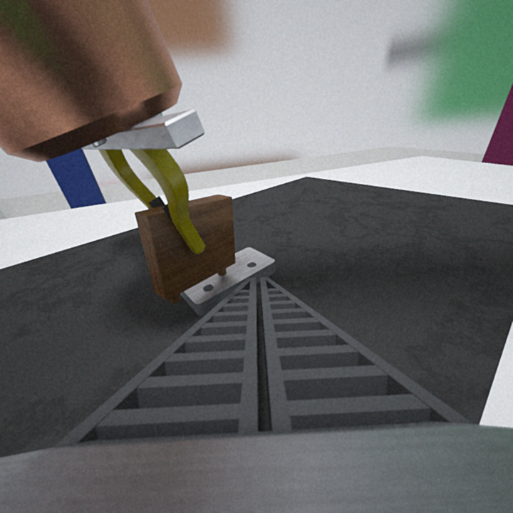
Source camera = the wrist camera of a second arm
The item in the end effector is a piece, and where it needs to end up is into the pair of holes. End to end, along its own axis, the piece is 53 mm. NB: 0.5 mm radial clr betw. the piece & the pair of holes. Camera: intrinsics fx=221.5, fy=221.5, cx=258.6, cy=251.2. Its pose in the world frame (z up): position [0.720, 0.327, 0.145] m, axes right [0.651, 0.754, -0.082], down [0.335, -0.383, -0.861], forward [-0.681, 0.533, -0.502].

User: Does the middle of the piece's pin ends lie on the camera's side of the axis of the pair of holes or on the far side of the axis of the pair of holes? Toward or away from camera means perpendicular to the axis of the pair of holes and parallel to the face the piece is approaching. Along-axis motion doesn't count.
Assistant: camera's side

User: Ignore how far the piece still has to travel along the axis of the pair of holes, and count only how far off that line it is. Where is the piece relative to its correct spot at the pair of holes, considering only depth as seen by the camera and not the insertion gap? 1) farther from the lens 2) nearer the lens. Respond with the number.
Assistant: 2

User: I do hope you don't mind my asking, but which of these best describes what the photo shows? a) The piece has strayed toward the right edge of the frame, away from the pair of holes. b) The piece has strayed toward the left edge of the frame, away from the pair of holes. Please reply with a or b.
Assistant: b

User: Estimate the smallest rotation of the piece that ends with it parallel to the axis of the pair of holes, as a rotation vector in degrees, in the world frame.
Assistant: [6, 0, 0]

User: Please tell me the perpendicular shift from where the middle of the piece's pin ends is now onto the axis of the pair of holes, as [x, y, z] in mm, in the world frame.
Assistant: [1.0, 22.4, 0.0]

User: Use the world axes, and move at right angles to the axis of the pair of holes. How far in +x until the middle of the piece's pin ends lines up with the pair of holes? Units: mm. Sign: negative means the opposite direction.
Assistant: 1

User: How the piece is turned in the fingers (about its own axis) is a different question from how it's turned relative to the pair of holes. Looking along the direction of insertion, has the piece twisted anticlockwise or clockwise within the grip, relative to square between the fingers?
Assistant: anticlockwise

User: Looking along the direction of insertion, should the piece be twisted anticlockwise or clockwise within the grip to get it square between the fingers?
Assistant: clockwise

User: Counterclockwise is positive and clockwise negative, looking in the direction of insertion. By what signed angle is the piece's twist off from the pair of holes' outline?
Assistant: +11°

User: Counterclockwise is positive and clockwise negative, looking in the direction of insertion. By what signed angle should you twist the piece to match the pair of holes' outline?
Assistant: -11°

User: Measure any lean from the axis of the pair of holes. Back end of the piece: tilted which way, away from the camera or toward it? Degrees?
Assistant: Away from the camera, 2°

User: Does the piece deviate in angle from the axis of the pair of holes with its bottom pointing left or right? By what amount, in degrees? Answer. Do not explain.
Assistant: left, 6°

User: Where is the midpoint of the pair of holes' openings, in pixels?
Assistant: (231, 275)

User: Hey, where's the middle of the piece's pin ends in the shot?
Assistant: (200, 286)

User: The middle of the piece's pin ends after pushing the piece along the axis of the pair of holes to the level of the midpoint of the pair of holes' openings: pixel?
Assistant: (201, 290)
